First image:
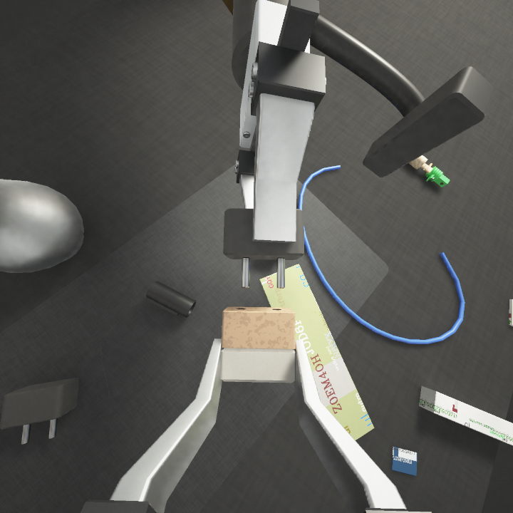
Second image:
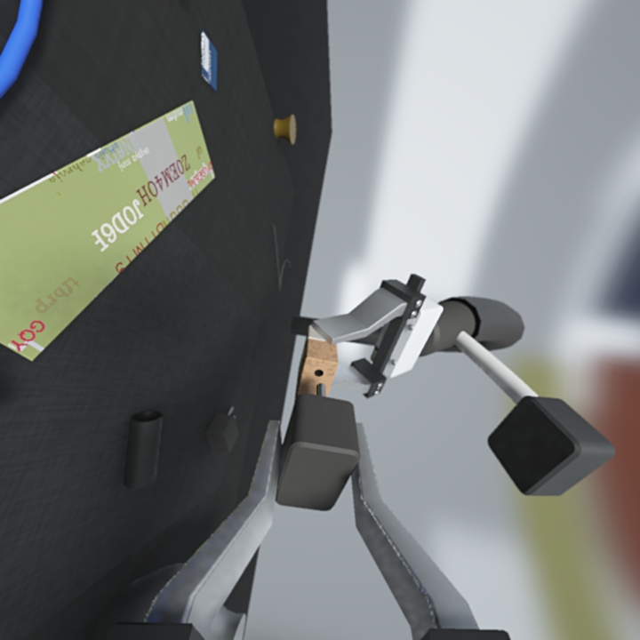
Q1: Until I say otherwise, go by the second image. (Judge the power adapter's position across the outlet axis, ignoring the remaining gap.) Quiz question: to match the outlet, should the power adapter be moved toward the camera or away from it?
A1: Away from it

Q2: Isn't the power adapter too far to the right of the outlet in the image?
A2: Yes

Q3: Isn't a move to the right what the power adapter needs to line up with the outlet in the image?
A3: No

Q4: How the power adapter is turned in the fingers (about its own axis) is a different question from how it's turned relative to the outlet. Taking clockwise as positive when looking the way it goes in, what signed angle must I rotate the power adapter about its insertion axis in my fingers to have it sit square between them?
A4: -13°
